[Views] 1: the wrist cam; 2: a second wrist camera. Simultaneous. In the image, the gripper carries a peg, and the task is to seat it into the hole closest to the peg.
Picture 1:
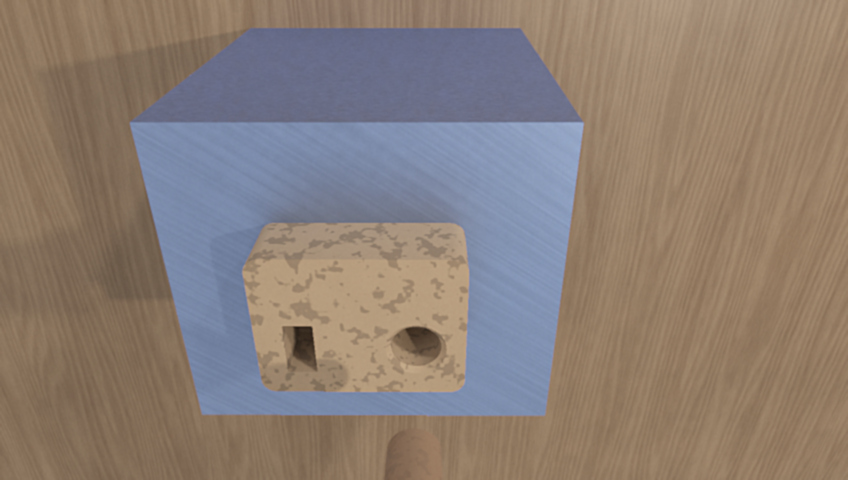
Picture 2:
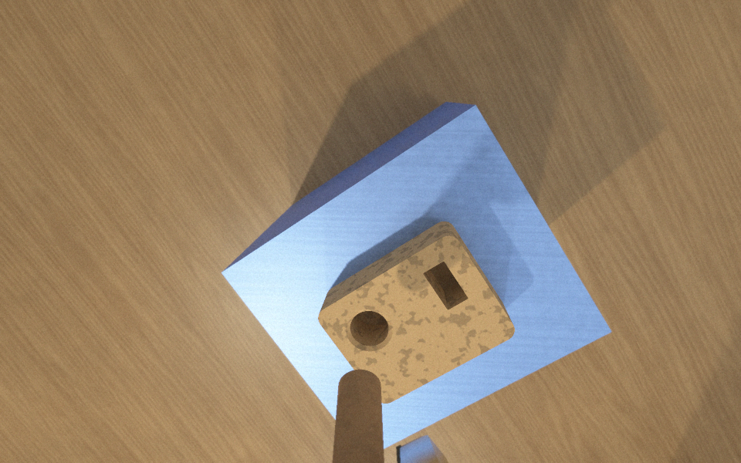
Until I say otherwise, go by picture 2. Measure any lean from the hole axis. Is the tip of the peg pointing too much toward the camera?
Yes
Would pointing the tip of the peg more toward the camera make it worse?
Yes
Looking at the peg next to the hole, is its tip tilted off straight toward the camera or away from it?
Its tip is tilted off toward the camera.
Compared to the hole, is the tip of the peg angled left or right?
Left.
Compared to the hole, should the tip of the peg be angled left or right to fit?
Right.
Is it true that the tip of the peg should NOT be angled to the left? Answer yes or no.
yes
